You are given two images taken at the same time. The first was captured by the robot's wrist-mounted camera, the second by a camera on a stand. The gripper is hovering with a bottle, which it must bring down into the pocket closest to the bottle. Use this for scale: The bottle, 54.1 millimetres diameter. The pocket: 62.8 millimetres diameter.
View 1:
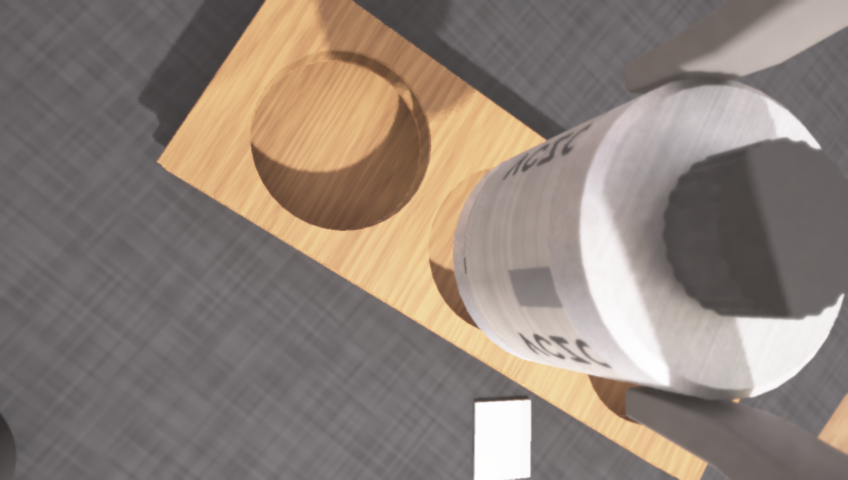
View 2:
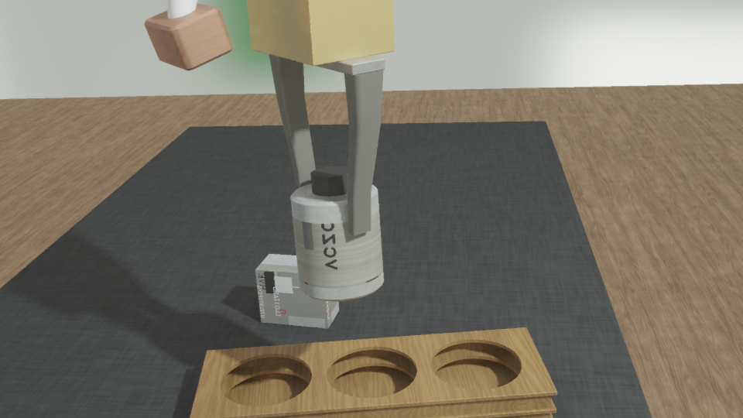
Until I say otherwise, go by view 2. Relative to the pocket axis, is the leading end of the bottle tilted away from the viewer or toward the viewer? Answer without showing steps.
toward
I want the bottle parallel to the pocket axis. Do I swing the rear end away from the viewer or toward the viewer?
toward
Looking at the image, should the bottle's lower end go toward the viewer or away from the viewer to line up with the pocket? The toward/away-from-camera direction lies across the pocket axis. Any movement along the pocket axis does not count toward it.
away
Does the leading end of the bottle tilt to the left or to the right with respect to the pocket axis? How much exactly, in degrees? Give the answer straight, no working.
right, 1 deg
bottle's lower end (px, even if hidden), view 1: (549, 256)
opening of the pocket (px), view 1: (510, 249)
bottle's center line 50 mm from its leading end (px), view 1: (678, 241)
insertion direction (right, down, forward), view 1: [-0.26, 0.00, 0.97]
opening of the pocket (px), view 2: (371, 370)
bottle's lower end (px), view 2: (341, 285)
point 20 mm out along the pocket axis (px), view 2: (370, 345)
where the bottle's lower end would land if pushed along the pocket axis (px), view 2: (348, 381)
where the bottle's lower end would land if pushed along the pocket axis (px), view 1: (460, 251)
